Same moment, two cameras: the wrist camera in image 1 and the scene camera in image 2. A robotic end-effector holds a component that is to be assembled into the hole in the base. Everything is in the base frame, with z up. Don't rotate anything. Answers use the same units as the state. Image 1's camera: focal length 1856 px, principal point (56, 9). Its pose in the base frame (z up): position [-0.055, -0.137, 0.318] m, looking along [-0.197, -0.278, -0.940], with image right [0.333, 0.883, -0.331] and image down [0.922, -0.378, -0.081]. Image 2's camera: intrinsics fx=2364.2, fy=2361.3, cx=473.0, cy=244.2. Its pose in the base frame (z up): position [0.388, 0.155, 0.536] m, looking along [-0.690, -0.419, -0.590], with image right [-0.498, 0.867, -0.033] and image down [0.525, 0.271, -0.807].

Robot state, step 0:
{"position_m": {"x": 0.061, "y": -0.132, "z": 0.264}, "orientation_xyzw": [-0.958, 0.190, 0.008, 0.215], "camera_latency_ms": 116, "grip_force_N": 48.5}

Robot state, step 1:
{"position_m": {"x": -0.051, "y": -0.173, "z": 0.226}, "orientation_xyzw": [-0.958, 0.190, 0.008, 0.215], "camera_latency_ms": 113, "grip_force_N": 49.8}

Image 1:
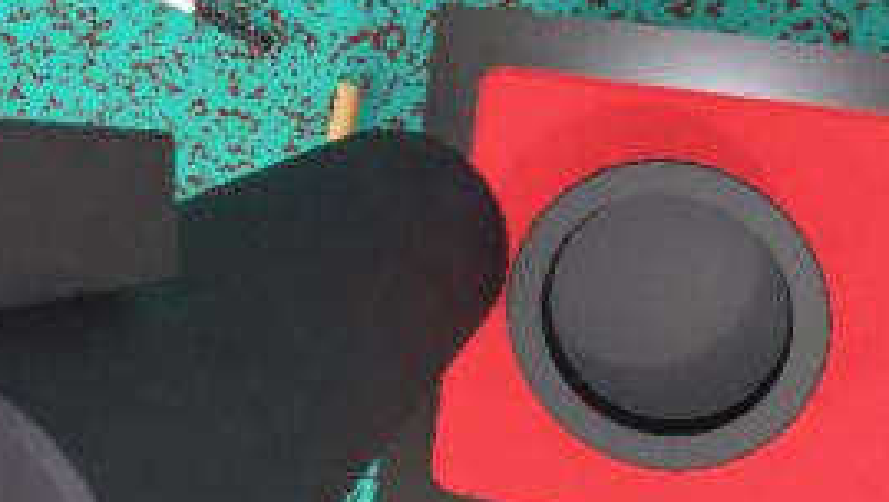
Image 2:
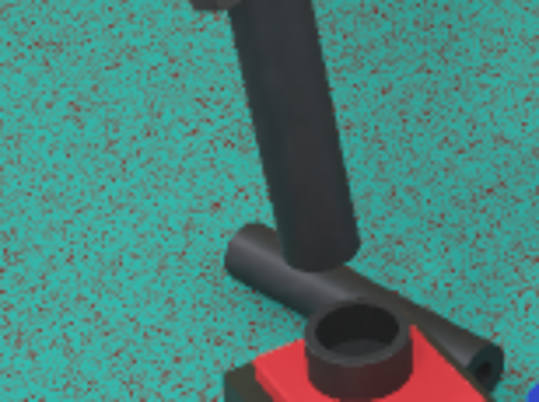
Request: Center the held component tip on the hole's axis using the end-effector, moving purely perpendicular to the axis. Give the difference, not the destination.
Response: {"x": 0.015, "y": 0.021, "z": 0.000}
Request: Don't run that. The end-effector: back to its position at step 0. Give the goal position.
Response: {"x": 0.061, "y": -0.132, "z": 0.264}
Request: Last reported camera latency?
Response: 113 ms
